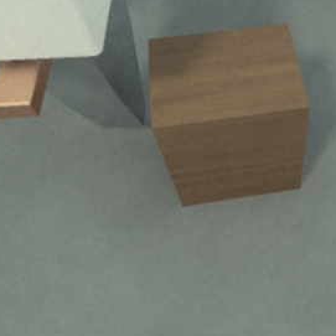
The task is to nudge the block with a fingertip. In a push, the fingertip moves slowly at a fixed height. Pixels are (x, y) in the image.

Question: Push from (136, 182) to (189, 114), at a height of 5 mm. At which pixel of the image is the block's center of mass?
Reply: (231, 121)

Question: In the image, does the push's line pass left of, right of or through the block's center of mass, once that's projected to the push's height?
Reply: Left of it

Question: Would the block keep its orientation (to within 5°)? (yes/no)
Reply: no
